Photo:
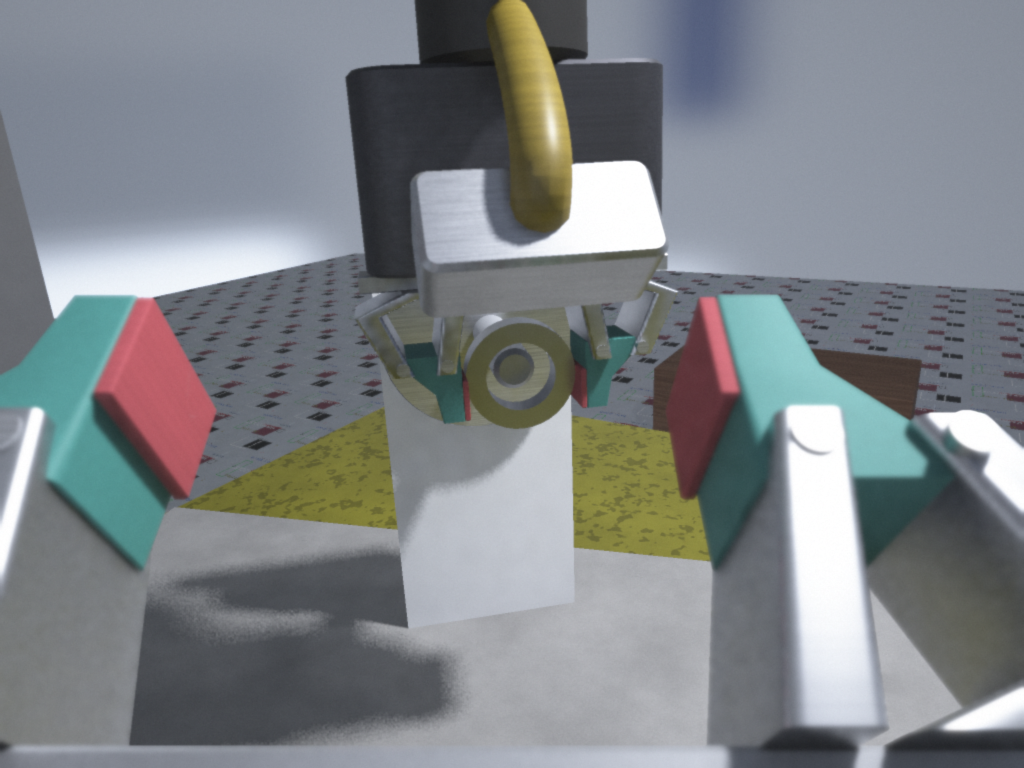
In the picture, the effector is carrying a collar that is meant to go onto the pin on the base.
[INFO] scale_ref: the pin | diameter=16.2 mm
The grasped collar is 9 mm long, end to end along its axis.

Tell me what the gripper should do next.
It's lined up and straight, so guide it straight on.
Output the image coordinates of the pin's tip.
[514, 369]
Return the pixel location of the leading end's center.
[516, 369]
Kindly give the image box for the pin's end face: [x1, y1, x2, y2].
[499, 354, 530, 384]
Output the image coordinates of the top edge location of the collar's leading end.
[516, 317]
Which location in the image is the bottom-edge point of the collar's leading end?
[516, 419]
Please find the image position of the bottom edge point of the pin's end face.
[514, 384]
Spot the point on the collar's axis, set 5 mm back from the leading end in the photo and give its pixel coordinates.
[519, 373]
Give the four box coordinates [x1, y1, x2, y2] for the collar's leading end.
[463, 317, 568, 420]
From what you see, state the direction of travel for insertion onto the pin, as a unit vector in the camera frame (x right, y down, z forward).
[-0.19, -0.31, 0.93]
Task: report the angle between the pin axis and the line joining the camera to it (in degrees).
21°
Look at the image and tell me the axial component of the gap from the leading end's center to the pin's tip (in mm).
3.8 mm
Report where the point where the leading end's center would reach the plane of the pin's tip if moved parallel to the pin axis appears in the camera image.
[514, 366]
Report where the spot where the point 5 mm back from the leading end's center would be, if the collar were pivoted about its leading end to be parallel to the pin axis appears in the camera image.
[519, 373]
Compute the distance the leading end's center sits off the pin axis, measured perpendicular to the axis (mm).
1.2 mm
